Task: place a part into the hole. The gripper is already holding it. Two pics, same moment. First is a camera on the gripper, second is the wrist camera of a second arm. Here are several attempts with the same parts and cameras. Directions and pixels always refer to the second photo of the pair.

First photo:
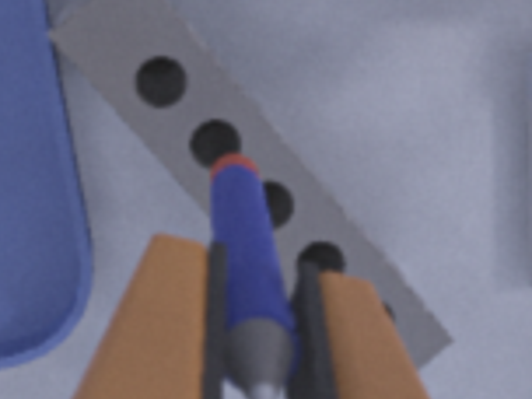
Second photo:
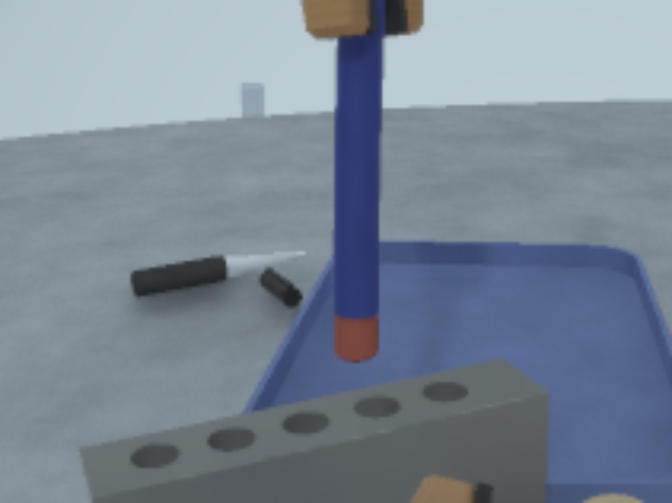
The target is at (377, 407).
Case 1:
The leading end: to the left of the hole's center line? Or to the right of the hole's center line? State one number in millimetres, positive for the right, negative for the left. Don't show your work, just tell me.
-3.9

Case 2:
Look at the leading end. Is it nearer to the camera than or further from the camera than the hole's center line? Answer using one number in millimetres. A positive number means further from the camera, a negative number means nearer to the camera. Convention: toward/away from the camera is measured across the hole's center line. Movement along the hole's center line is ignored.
-1.2

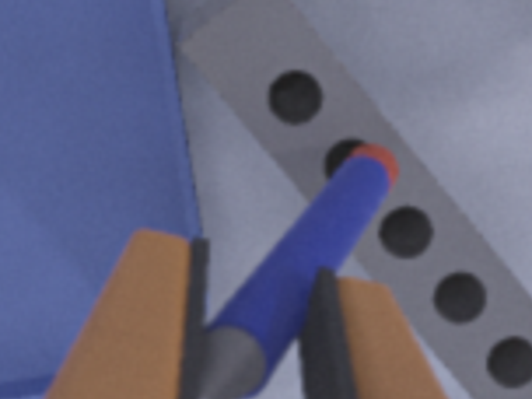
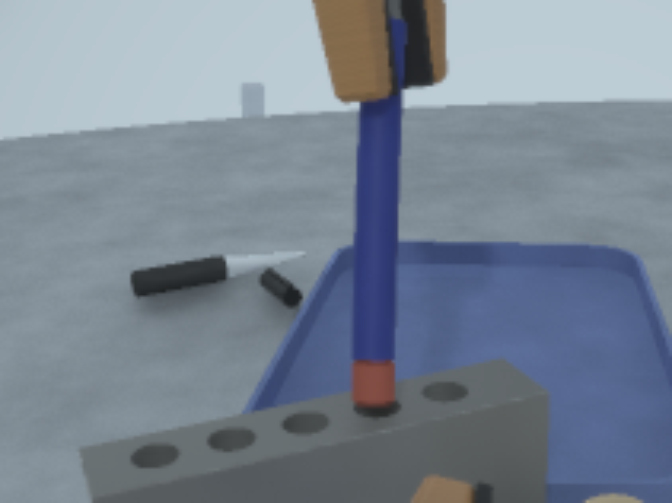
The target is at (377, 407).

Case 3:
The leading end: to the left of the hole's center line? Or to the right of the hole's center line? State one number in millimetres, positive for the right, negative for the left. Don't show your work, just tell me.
-0.9

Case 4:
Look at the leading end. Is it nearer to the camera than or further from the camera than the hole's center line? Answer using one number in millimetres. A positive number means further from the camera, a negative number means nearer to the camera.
-3.7

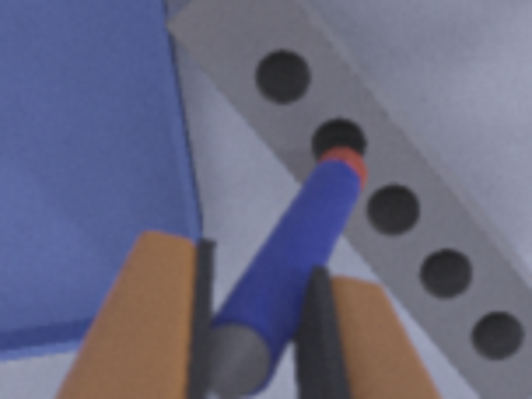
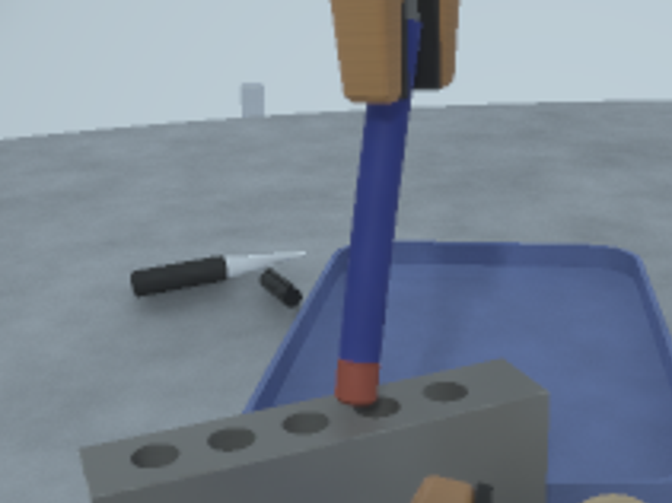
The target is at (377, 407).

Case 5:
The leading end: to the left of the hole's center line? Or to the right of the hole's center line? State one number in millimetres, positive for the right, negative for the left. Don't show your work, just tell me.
-4.6

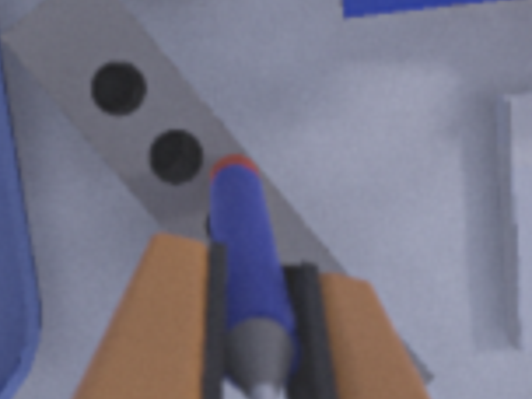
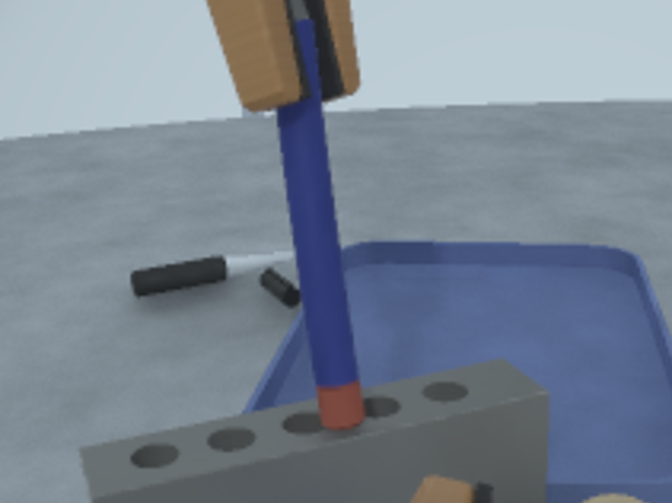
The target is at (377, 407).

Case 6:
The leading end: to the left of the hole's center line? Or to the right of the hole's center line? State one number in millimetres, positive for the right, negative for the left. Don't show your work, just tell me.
-7.0

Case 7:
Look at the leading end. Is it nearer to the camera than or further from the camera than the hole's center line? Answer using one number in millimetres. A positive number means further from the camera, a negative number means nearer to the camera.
-8.6

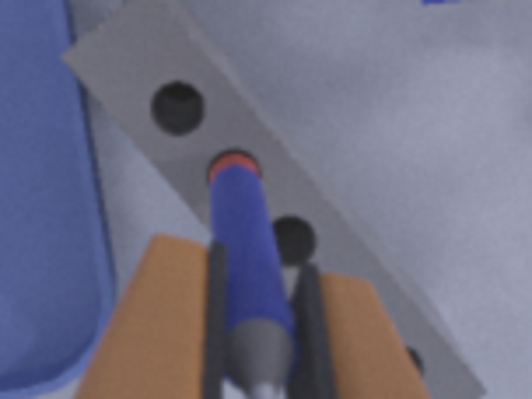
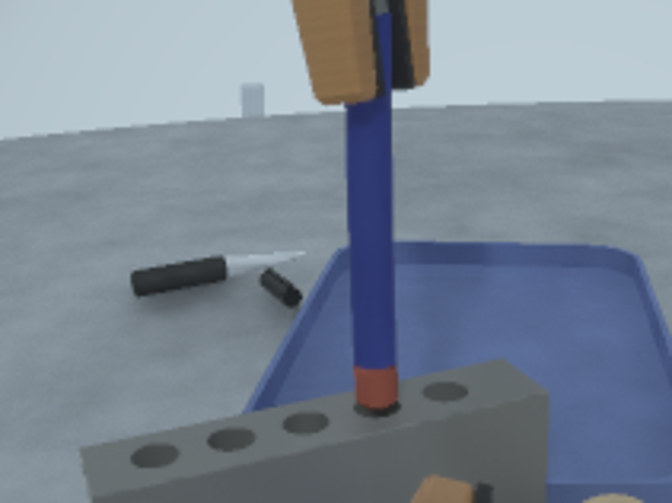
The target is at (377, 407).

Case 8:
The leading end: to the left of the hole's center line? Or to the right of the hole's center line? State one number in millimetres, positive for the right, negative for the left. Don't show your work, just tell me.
0.0

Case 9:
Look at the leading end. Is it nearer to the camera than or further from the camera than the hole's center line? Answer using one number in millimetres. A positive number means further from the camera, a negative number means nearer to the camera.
0.0
